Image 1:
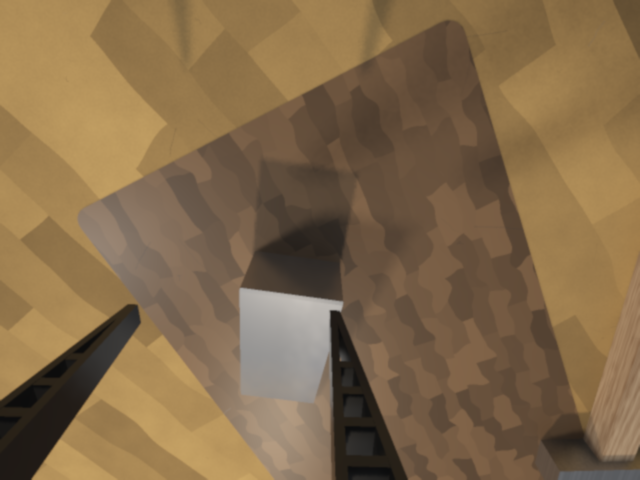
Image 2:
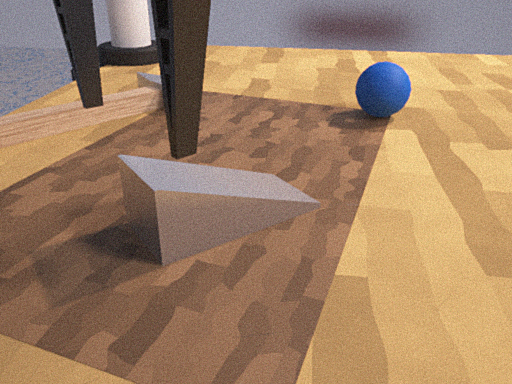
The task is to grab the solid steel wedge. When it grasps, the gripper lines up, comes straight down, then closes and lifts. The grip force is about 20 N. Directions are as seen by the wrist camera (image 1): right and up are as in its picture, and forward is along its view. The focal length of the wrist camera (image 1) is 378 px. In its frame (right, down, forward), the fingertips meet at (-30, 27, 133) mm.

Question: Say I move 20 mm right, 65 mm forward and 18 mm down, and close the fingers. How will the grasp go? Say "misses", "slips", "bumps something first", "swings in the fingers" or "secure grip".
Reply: secure grip

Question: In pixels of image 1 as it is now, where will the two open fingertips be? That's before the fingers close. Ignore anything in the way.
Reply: (237, 324) and (365, 327)

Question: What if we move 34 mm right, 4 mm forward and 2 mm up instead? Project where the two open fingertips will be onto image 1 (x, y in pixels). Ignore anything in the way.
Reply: (238, 305) and (422, 311)

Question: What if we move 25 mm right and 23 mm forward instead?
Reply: (227, 301) and (389, 306)
